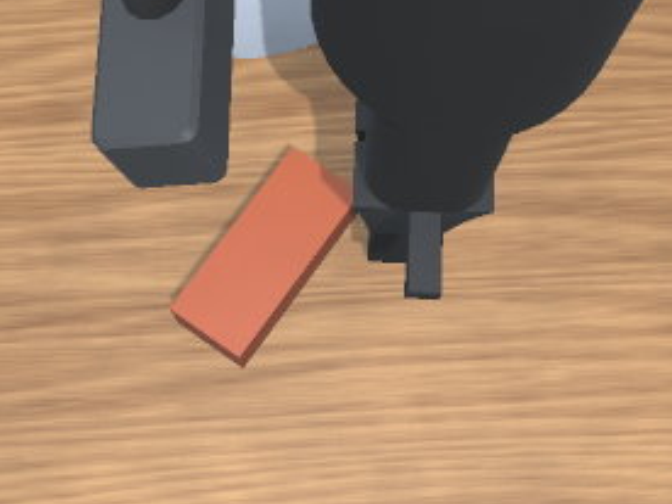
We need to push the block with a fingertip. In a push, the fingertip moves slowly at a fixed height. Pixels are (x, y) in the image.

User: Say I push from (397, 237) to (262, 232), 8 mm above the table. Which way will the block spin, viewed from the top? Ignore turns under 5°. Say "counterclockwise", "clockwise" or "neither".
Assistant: counterclockwise
